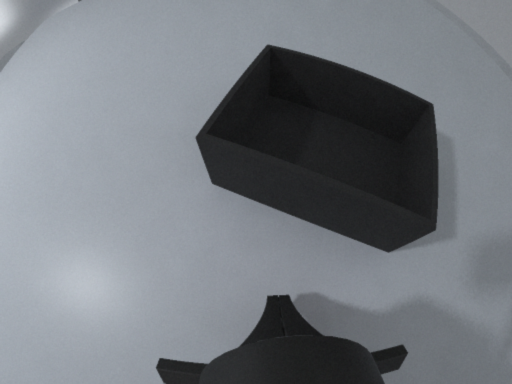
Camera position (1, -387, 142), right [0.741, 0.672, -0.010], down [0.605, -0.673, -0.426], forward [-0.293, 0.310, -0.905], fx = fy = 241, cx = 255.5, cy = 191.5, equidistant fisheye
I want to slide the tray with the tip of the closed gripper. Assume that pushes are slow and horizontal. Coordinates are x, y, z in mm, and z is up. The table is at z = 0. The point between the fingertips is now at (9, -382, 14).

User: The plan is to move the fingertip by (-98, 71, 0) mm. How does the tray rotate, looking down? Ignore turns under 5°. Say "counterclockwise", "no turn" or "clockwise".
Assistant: clockwise

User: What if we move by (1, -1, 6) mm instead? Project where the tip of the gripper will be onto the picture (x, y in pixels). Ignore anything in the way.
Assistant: (278, 304)

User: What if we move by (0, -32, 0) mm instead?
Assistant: (235, 344)
